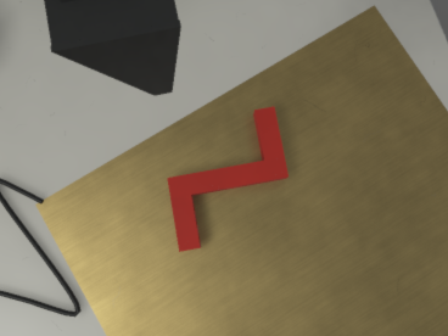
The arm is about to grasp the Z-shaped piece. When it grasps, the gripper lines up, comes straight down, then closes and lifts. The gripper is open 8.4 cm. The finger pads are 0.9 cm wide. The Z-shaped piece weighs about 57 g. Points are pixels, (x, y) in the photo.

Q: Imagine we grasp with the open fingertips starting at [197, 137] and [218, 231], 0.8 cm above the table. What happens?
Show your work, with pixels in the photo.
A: Way in: clear.
The fingers overlap it by 1.1 cm from their tips.
Width at the pads: 1.7 cm
Once gripped, the pads press on it head-on.
Weight: about 57 g
Center of mass: [227, 178], 1.8 cm horizontally from the middle of where it's gripped
The pads can hold that.
Answer: It's held firmly, and lifts cleanly.
